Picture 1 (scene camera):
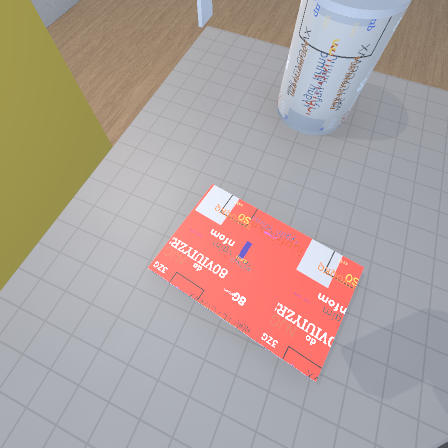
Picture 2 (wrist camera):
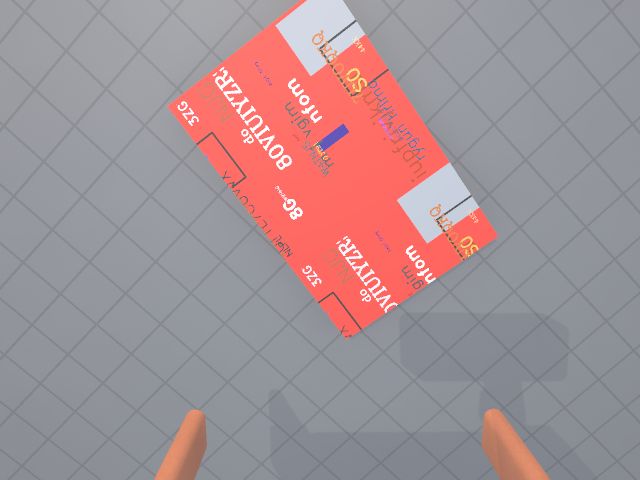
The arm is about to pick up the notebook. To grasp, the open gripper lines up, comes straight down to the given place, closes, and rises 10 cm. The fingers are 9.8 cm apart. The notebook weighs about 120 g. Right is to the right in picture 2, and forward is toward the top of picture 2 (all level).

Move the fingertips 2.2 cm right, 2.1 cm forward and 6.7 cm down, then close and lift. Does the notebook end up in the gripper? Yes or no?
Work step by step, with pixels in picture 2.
Open fingertips: (283, 308) and (477, 308)
Their height above the table: 0.6 cm
Way in: clear.
The fingers overlap it by 0.6 cm from their tips.
They meet a corner or a slope.
That's too steep for friction to hold.
Answer: No

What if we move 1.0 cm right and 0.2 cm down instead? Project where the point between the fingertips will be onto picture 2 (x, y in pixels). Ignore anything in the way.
(370, 424)

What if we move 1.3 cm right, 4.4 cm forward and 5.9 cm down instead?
(364, 267)

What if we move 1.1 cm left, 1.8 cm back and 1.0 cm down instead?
(315, 454)
